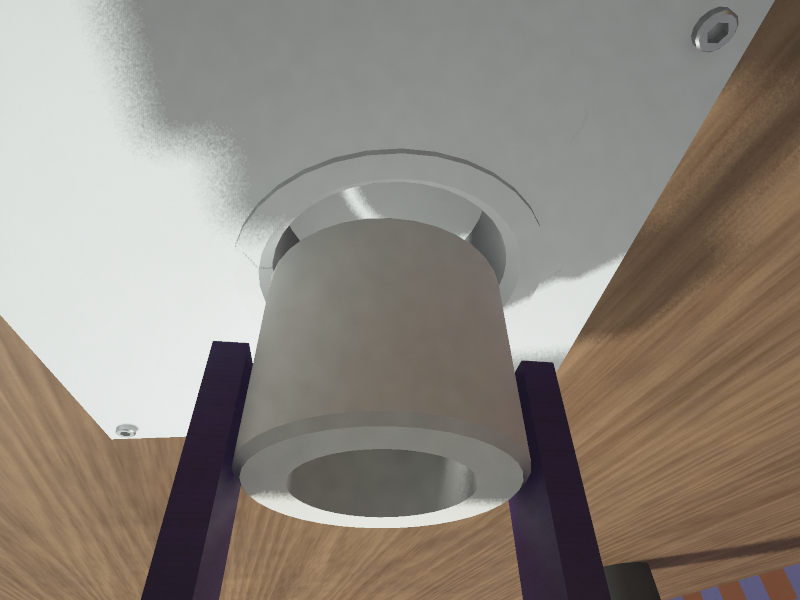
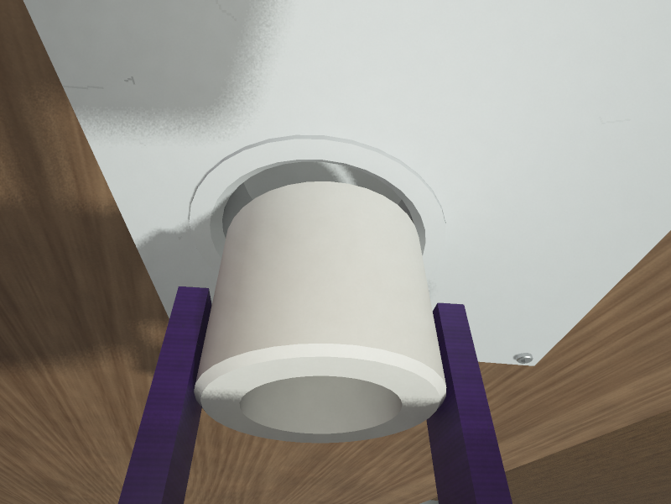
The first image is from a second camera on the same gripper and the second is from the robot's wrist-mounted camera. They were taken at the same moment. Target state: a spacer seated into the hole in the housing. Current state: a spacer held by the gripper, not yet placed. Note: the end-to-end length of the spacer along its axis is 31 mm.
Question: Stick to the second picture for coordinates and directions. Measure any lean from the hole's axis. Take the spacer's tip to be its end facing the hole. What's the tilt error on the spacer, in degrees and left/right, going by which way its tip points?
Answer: 3.4° left
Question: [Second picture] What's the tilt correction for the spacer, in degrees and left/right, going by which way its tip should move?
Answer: 3.4° right
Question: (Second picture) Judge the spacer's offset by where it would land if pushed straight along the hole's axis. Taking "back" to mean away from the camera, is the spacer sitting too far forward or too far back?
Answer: too far forward
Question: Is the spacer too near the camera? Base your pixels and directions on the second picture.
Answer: Yes
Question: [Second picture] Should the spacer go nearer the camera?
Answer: No
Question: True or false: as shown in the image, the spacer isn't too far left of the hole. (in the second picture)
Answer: True
